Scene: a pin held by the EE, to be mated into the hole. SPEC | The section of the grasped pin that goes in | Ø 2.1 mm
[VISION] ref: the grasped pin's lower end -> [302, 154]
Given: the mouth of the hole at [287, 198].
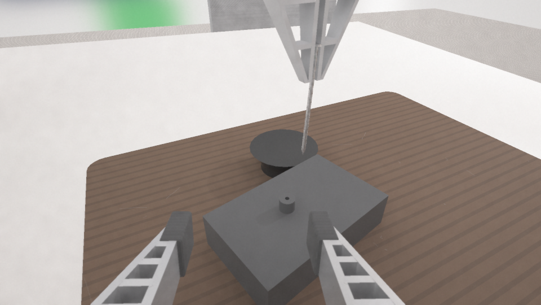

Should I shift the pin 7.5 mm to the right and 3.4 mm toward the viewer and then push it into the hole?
No. That move goes the wrong way. Tilt the pin's back end 3° to the left and 2° toward the viewer, pivoting on its tip. Shift the pin 7.5 mm to the left and 3.4 mm toward the viewer. Then guide it straight in.

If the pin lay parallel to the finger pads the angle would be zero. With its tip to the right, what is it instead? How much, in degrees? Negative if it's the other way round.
-4
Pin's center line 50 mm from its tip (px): [314, 60]
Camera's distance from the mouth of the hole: 17.6 cm
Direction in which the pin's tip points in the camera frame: [-0.05, 0.85, 0.52]
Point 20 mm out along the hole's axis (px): [288, 171]
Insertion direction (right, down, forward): [0.01, 0.83, 0.55]
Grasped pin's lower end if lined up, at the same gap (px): [288, 157]
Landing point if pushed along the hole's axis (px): [300, 195]
